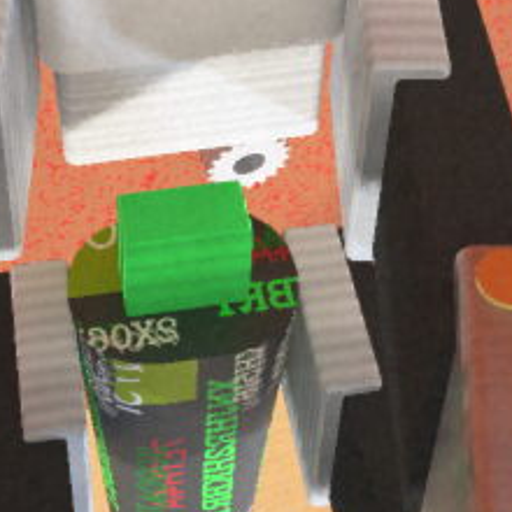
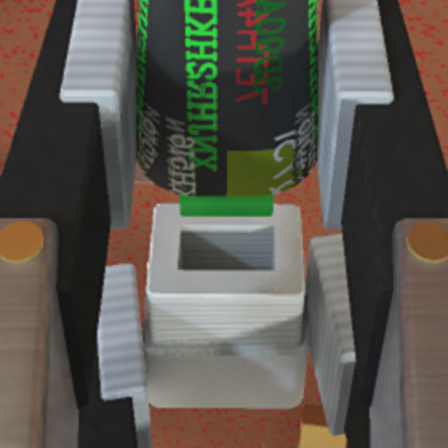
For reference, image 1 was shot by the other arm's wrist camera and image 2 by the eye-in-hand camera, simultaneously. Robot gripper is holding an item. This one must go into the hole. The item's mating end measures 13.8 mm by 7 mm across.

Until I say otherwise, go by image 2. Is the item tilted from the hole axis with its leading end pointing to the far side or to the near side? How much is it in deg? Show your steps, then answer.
Leading end at [226, 198]
30 mm back along its center line: [227, 54]
If it were straight, that would be at [227, 54]
The difference has a component of 0.0 px to the far side
At about 5.19 px/mm, that's 0.0 / 5.19 = 0.0 mm
Its back end leans asin(0.0 / 30) = 0° that way
=> 0 degrees

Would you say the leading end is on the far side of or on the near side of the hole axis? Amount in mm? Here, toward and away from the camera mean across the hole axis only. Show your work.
Image 2: leading end at [226, 198], hole at [226, 247]
Image 1: leading end at [184, 210], hole at [179, 84]
Let g be the gap along the axis, d the offset away from image 2's camera, and s the offset to the right in image 2
s ≈ -0.1 mm
In image 2 it looks 7.1 mm out along the axis: 0.59 g + 0.81 d = 7.1
In image 1 it looks 13.6 mm out along the axis: 0.68 g - 0.72 d + 0.12 s = 13.6
Solving: g = 16.5 mm, d = -3.3 mm
=> near side, 3.3 mm

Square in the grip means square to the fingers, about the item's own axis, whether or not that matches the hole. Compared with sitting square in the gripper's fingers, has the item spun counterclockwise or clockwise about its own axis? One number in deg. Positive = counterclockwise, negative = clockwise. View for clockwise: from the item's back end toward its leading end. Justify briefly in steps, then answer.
Across its leading end, its midline runs from [183, 198] to [269, 198]
Square in the fingers, that would run from [183, 198] to [269, 198]
So it's rolled about 0°
=> 0
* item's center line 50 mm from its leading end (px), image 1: [181, 452]
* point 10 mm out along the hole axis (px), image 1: [179, 148]
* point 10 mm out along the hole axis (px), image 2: [227, 208]
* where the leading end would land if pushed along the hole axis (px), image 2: [226, 264]
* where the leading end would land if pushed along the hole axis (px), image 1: [185, 107]
